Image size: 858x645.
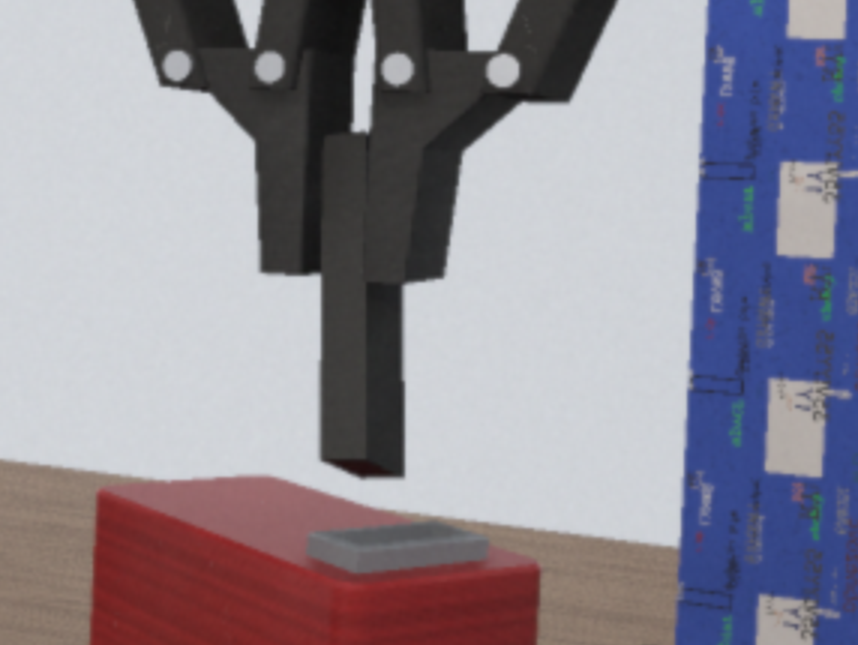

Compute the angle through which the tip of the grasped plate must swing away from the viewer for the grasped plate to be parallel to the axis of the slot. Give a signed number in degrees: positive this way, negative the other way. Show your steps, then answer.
If it were straight, the grasped plate would be seen about 80° from end-on
It's seen about 98° from end-on
Its rear end leans 98 - 80 = 18° away from the viewer, so its tip points toward the viewer
Final answer: 18
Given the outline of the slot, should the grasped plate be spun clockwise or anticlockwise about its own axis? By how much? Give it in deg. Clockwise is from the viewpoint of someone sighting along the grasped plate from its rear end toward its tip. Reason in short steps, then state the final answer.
Across its tip, its midline runs from [340, 470] to [385, 469]
Matched to the slot, that would run from [348, 472] to [378, 468]
So it's rolled about 32° anticlockwise
Final answer: Clockwise, 32°
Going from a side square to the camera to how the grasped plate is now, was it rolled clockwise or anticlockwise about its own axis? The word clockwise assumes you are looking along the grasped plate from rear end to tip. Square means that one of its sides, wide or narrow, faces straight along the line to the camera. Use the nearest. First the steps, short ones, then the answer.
Across its tip, its midline runs from [340, 470] to [385, 469]
Square to the camera, that would run from [339, 469] to [387, 470]
So it's rolled about 18° clockwise
Final answer: Clockwise
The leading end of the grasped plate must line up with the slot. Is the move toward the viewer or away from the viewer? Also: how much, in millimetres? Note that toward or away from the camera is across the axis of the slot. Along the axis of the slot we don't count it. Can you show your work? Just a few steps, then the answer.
Tip at [363, 470], slot at [398, 533]
Gap along the axis ≈ 5.9 mm
Pushed straight in, it lands at [361, 510]
Its miss has a component of 20.3 px away from the viewer
Scale that way ≈ 1.46 px/mm
Offset = 20.3 / 1.46 = 13.9 mm
Final answer: Toward, 13.9 mm
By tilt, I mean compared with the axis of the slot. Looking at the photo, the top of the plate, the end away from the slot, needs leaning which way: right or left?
right
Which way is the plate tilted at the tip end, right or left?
Right
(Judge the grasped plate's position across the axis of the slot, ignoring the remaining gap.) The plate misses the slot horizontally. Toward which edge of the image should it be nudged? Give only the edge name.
right
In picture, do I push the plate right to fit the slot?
Yes
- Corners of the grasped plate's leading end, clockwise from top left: [319, 460], [365, 460], [404, 478], [360, 479]
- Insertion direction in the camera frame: [-0.05, 1.00, 0.01]
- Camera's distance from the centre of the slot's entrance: 23.4 cm
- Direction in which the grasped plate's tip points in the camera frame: [-0.05, 0.95, -0.30]
